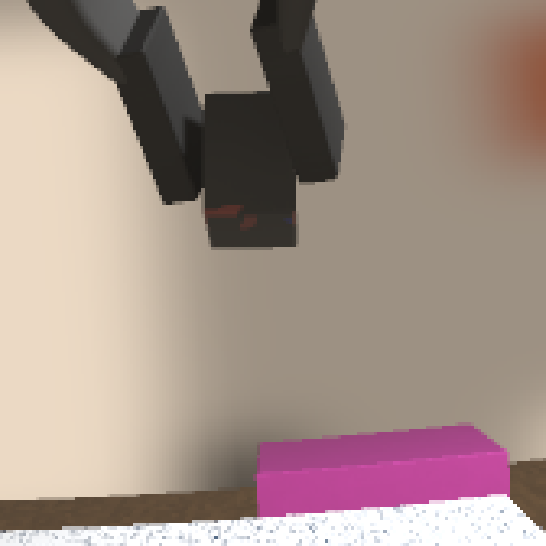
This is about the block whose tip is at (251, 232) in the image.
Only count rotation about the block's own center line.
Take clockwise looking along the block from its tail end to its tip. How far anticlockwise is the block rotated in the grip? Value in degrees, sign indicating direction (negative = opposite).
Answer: 15
